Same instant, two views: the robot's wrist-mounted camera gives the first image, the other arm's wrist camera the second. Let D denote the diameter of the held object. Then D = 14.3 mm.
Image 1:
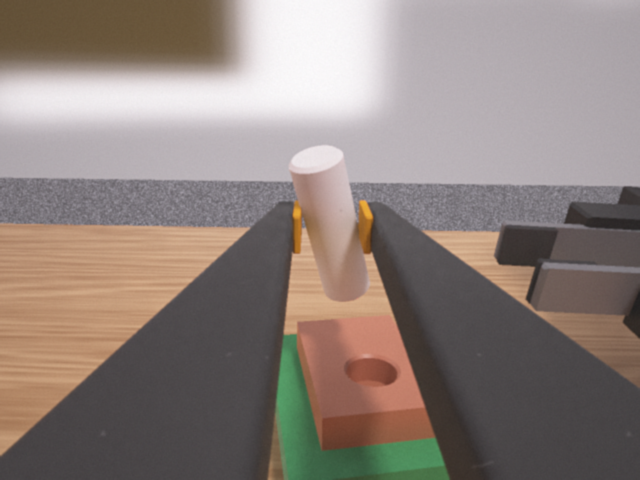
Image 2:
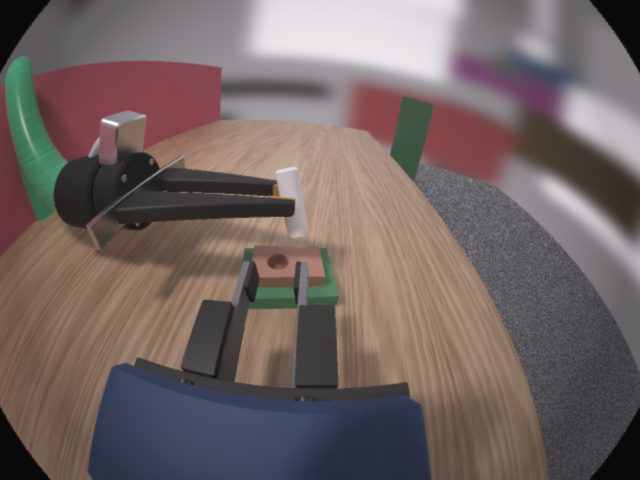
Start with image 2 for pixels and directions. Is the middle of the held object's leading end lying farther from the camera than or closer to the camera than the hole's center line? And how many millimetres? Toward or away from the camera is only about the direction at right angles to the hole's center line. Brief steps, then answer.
Image 2: lower end at (298, 234), hole at (277, 261)
Image 1: lower end at (347, 288), hole at (372, 369)
Let g be the gap along the axis, d the offset away from image 2's camera, and s the offset to the right in image 2
s ≈ 13.7 mm
In image 2 it looks 18.0 mm out along the axis: 0.74 g + 0.68 d - 0.04 s = 18.0
In image 1 it looks -8.9 mm across the axis (right is positive): -0.97 d - 0.25 s = -8.9
Solving: g = 19.9 mm, d = 5.6 mm
Answer: 5.6 mm farther
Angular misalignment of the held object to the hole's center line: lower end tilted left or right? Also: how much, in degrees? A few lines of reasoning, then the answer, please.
Lower end at (298, 234)
30 mm back along its center line: (290, 191)
If it were straight, that would be at (301, 194)
The difference has a component of 10.9 px left
At about 1.6 px/mm, that's 10.9 / 1.6 = 6.8 mm
Its top leans asin(6.8 / 30) = 13° that way, so its lower end points right
Answer: 13° right
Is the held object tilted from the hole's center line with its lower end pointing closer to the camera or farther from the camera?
closer
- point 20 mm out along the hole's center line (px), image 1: (375, 308)
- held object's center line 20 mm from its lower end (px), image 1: (334, 235)
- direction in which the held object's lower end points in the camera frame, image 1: [0.22, 0.81, 0.55]
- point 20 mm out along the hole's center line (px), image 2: (277, 238)
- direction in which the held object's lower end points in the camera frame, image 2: [0.14, 0.91, 0.39]
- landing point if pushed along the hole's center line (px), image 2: (296, 256)
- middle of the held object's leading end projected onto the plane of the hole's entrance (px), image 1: (345, 345)
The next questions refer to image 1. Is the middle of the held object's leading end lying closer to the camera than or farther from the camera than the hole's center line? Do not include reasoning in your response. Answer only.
farther
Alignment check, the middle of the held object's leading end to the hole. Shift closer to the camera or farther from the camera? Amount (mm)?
12.2 mm closer
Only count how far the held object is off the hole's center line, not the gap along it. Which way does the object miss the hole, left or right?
left
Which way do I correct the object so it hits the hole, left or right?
right
